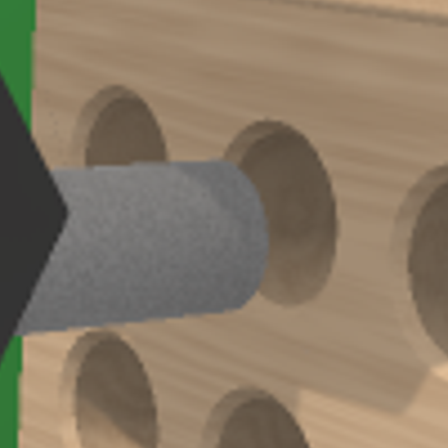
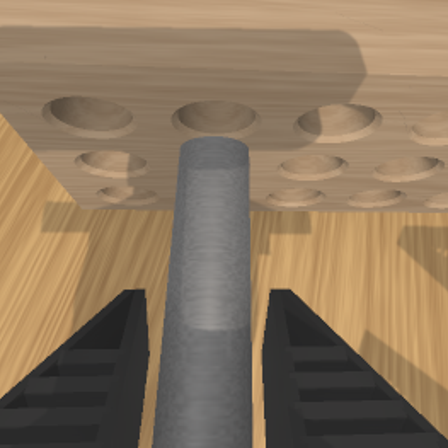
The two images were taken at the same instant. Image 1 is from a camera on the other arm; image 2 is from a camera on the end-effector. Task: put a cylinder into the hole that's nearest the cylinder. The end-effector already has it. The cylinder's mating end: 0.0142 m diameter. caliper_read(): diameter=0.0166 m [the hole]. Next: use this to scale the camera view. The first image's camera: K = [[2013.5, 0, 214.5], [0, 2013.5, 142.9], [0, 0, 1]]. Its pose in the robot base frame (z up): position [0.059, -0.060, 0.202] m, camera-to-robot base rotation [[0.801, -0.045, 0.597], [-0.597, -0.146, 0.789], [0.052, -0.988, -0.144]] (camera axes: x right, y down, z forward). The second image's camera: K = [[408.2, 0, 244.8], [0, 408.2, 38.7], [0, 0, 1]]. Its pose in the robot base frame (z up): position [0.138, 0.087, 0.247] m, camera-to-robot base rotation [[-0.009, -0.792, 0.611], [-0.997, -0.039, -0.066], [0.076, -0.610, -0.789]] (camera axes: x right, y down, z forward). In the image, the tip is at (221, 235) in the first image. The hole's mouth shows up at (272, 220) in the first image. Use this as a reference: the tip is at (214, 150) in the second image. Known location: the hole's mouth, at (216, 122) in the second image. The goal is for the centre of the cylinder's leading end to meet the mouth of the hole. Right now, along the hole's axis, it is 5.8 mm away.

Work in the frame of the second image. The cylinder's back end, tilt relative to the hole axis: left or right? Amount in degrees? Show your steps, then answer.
Tip at (214, 150)
30 mm back along its center line: (207, 329)
If it were straight, that would be at (208, 329)
The difference has a component of 0.7 px left
At about 6.24 px/mm, that's 0.7 / 6.24 = 0.1 mm
Its back end leans asin(0.1 / 30) = 0° that way
=> 0°
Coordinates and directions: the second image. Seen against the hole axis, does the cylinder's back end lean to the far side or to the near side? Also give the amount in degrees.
0°
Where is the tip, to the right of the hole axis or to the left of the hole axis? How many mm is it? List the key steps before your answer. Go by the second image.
Tip at (214, 150), hole at (216, 122)
Gap along the axis ≈ 5.8 mm
Pushed straight in, it lands at (215, 124)
Its miss has a component of 0.9 px left
Scale that way ≈ 4.69 px/mm
Offset = 0.9 / 4.69 = 0.2 mm
=> Left, 0.2 mm
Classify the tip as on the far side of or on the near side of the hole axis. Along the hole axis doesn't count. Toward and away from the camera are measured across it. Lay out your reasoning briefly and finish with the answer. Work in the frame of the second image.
The second image: tip at (214, 150), hole at (216, 122)
The first image: tip at (221, 235), hole at (272, 220)
Let g be the gap along the axis, d the offset away from the second image's camera, and s the offset to the right in the second image
s ≈ -0.2 mm
In the second image it looks 5.7 mm out along the axis: 0.9 g + 0.44 d = 5.7
In the first image it looks 1.0 mm across the axis (down is positive): 0.97 d + 0.23 s = 1.0
Solving: g = 5.8 mm, d = 1.1 mm
=> Far side
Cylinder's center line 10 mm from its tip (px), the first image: (132, 243)
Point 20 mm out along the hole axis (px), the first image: (95, 235)
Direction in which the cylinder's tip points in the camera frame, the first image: [0.80, -0.04, 0.60]
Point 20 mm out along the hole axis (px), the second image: (213, 222)
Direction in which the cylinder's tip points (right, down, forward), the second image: [-0.01, -0.79, 0.61]
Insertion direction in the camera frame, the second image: [-0.01, -0.79, 0.61]
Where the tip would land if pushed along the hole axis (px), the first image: (270, 231)
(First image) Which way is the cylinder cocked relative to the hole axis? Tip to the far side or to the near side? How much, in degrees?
0°
